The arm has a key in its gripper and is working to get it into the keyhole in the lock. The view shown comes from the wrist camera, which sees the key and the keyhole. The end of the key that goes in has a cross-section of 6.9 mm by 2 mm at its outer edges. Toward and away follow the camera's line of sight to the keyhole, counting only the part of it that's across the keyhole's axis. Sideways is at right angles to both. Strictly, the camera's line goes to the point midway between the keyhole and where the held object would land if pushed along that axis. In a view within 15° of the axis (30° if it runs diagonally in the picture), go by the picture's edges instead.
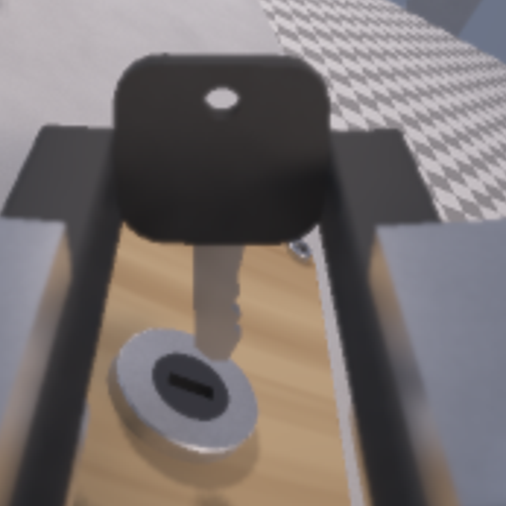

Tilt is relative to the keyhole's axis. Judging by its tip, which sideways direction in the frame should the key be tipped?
Left
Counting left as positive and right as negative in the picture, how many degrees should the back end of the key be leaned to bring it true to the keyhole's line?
-26°
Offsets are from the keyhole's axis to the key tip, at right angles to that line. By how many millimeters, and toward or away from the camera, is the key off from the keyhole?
1 mm toward the camera.
